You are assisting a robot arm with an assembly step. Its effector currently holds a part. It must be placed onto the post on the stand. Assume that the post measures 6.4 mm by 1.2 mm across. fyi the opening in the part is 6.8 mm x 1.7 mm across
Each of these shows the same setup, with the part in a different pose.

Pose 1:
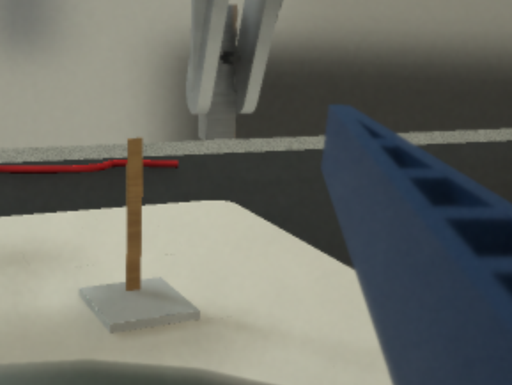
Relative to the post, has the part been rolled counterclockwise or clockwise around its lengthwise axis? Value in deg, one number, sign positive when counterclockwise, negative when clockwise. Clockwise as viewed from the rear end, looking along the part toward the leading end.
-3.0

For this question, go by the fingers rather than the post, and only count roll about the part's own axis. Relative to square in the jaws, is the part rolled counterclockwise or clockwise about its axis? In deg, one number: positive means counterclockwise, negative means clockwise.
7.8

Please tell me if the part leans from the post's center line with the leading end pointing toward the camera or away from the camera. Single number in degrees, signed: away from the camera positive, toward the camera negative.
0.0

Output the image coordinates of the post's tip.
(135, 138)

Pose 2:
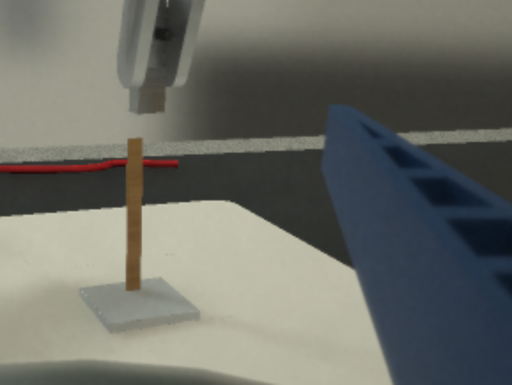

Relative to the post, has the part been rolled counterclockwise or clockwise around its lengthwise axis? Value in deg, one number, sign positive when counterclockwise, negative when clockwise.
10.4

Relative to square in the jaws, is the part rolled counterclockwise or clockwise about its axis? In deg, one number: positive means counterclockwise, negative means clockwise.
10.4

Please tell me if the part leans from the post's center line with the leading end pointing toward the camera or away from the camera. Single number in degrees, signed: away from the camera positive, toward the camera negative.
1.7

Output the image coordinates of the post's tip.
(135, 138)

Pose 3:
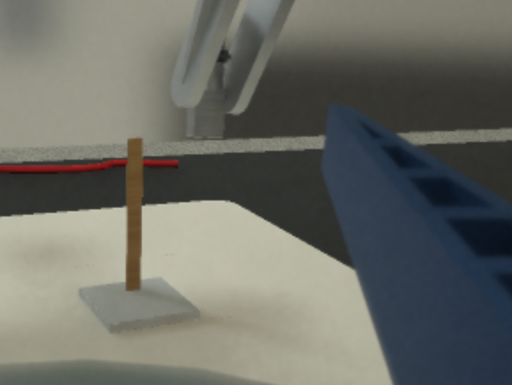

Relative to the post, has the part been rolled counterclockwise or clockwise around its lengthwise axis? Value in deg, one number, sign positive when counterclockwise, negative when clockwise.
0.0

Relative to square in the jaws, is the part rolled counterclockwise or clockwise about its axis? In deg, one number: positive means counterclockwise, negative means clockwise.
0.0

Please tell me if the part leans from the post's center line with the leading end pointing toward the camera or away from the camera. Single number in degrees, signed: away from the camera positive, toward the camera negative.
-0.4

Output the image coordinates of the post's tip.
(135, 138)

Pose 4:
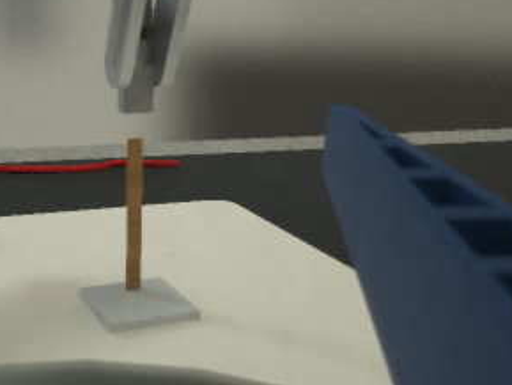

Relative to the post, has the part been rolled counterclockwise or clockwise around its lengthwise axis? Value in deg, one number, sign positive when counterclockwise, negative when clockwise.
0.0

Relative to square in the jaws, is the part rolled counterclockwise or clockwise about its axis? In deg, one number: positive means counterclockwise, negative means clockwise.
0.0

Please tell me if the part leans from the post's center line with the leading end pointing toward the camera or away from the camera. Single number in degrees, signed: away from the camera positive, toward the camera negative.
0.0

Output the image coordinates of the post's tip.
(135, 138)
